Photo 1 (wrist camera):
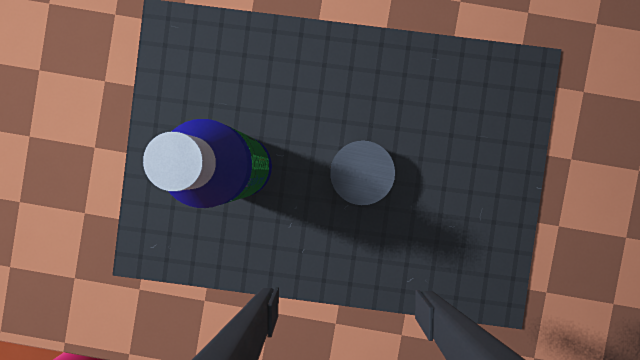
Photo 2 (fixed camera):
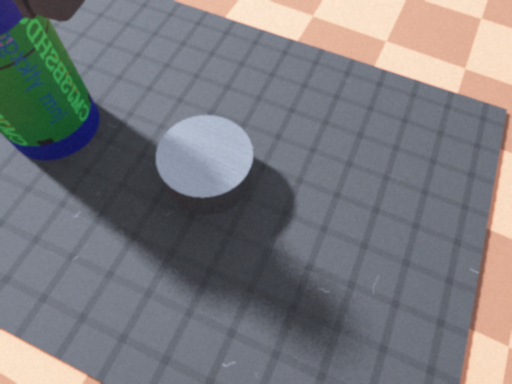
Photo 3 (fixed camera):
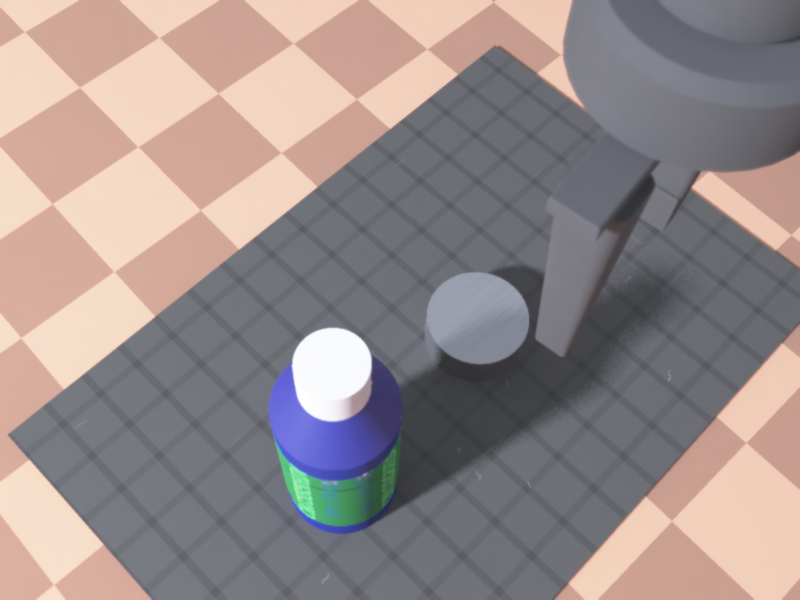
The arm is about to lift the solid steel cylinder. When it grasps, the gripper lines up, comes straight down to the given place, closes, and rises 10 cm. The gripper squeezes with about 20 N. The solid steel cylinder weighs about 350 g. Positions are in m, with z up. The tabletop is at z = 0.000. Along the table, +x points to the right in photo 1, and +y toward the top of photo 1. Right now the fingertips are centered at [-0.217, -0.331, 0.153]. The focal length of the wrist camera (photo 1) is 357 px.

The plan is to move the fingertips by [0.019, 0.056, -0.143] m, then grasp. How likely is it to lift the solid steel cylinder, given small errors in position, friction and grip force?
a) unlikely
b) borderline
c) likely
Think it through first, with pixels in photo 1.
Open fingertips: [324, 171] and [395, 172]
Their height above the table: 0.011 m
Way in: clear.
The fingers overlap it by 0.011 m from their tips.
Width at the pads: 0.050 m
Once gripped, the pads press on it head-on.
Weight: about 350 g
Center of mass: [361, 172], 0.001 m horizontally from the middle of where it's gripped
The pads can hold that.
Answer: c
